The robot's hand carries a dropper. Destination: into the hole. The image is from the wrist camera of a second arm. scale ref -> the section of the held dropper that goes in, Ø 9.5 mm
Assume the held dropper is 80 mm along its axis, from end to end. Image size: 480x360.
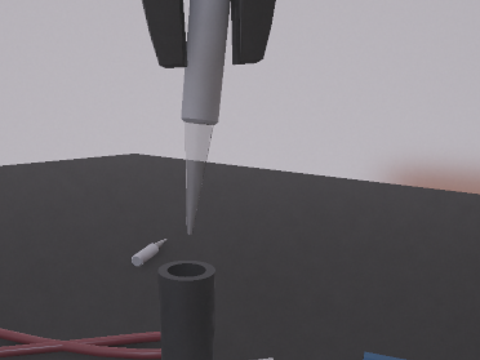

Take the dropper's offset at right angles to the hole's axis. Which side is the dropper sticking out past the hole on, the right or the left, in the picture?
right
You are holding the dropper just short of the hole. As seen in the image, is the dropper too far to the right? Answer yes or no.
Yes
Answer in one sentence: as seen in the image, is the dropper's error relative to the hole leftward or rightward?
Its error is rightward.
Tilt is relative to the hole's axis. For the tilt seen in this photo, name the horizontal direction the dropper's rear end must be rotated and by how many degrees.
Left, 6°
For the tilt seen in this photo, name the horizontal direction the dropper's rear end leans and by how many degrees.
Right, 6°
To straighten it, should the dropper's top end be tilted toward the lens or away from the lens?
Toward the lens, 4 degrees.
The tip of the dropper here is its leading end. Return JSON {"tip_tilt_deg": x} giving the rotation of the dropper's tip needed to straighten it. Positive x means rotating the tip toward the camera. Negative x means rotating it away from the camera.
{"tip_tilt_deg": -4}
